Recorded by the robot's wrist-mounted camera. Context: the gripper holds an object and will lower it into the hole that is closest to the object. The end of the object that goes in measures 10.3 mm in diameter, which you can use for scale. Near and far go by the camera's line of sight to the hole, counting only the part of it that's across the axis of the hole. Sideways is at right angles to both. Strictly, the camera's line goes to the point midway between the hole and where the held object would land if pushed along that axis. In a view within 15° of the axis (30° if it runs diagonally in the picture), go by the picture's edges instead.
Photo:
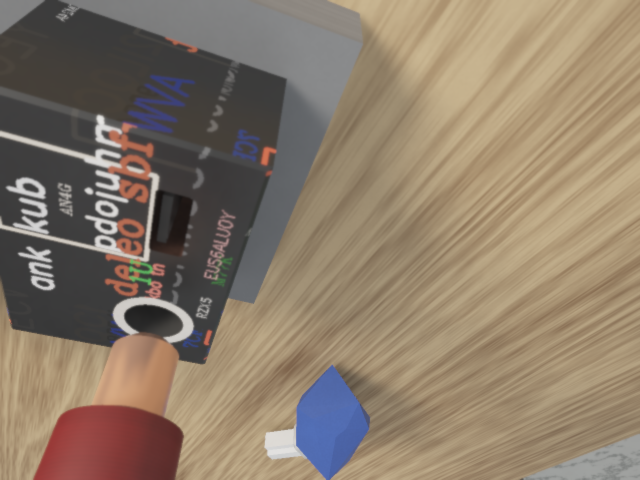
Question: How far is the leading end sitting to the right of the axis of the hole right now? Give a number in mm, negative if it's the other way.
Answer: 0.4
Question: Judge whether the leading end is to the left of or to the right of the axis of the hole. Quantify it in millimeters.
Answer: right, 0.4 mm
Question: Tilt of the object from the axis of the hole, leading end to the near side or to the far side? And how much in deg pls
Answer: 0 degrees
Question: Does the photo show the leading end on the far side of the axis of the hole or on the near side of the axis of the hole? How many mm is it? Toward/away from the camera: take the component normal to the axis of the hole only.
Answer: near side, 5.1 mm
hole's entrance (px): (153, 321)
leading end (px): (148, 344)
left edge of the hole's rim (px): (124, 314)
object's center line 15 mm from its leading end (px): (120, 438)
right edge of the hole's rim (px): (182, 328)
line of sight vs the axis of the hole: 58 degrees
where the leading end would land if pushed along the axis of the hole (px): (161, 306)
